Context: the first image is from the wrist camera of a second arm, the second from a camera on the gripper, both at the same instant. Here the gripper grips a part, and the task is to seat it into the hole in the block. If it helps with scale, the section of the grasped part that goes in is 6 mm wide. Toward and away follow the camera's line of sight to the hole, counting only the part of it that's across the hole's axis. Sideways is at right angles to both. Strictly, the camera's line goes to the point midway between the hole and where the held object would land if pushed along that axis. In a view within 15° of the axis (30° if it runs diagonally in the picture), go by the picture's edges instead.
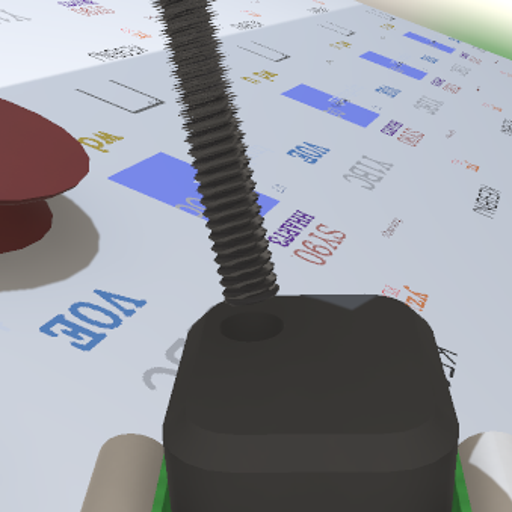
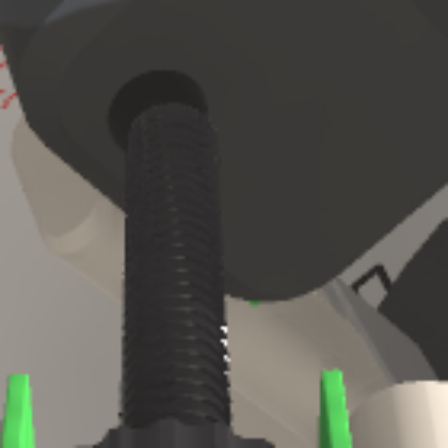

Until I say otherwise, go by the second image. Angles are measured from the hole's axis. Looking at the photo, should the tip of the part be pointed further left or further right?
It should be pointed further left.
